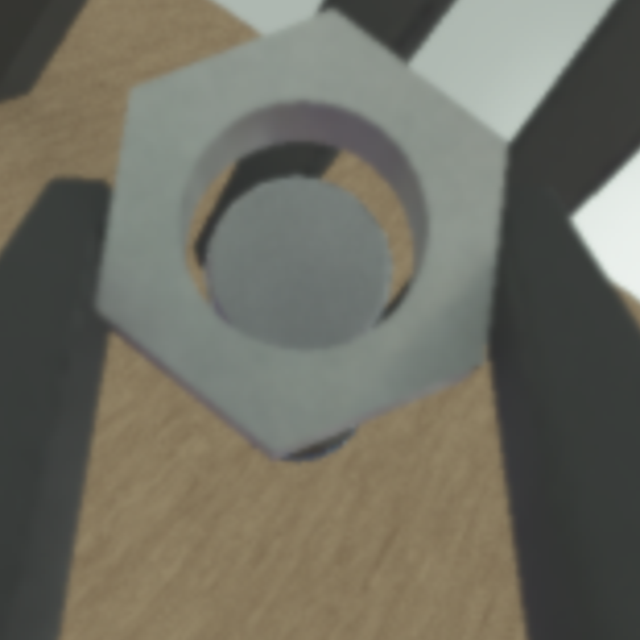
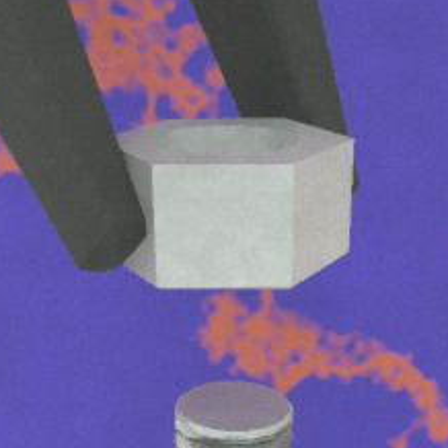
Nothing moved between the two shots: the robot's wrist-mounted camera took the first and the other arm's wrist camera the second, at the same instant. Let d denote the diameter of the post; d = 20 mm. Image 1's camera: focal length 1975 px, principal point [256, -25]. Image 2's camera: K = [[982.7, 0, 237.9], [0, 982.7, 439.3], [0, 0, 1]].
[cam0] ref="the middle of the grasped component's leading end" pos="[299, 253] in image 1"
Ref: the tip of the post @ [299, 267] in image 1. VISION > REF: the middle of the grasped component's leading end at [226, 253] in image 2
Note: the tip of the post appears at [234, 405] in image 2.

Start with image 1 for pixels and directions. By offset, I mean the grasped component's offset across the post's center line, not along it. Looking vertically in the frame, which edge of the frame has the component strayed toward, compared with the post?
The bottom edge
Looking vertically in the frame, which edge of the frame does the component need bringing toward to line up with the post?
The top edge
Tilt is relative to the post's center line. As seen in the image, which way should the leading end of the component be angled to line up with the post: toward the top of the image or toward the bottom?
bottom
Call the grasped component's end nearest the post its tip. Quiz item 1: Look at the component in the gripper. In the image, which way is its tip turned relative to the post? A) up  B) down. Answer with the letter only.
A
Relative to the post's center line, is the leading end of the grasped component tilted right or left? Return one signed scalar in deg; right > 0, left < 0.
-1
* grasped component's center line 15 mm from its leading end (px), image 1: [303, 227]
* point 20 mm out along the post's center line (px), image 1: [299, 231]
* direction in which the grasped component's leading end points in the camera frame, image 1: [0.00, 0.28, 0.96]
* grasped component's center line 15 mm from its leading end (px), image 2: [225, 153]
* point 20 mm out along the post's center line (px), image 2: [237, 287]
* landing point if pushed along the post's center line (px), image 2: [223, 398]
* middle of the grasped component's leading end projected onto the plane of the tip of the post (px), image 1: [298, 296]
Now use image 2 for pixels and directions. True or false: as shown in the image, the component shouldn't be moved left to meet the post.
True
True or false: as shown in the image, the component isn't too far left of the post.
False
